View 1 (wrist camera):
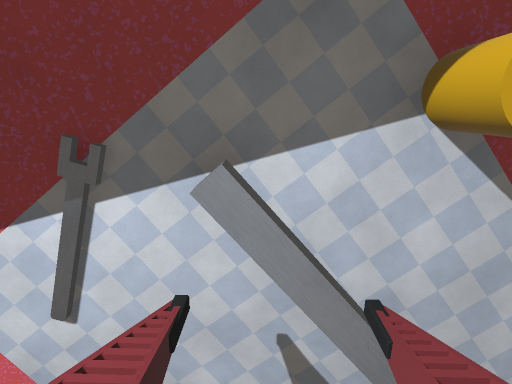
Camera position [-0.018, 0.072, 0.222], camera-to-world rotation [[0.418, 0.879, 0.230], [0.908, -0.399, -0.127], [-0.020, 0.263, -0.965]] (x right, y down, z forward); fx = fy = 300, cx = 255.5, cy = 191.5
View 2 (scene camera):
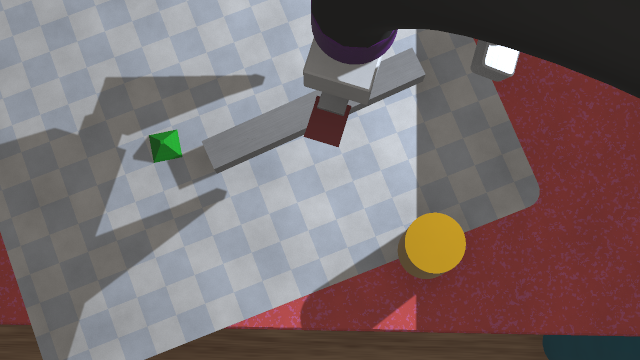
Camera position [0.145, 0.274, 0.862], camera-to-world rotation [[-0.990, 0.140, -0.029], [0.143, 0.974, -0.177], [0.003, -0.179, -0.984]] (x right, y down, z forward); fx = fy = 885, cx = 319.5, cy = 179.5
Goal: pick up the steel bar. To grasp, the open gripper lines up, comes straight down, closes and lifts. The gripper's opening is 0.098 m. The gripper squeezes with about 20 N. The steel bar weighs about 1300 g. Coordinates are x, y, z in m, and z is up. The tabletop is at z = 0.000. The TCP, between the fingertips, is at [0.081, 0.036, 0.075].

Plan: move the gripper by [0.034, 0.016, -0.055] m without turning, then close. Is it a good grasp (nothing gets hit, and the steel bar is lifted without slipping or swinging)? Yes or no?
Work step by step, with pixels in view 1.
Open fingertips: [245, 286] and [375, 289]
Their height above the table: 0.021 m
Way in: clear.
The fingers overlap it by 0.004 m from their tips.
They meet a corner or a slope.
That's too steep for friction to hold.
Answer: No
